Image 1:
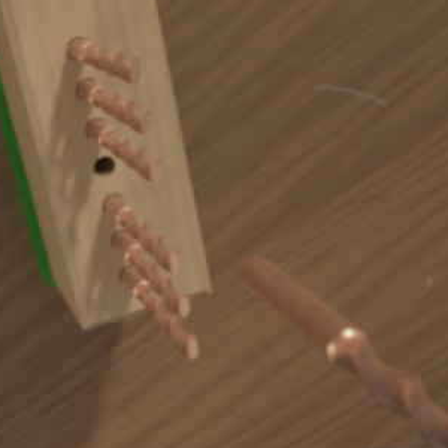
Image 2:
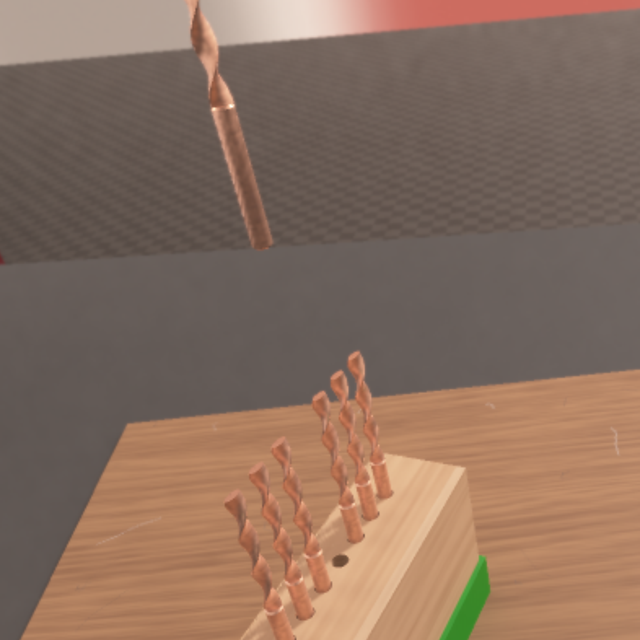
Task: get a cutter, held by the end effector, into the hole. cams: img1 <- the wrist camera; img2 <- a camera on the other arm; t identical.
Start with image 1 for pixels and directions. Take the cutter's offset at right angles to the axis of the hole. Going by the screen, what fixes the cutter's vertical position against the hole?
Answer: Bring it lower

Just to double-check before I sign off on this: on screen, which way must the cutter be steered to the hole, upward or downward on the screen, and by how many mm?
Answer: Downward, 2.6 mm
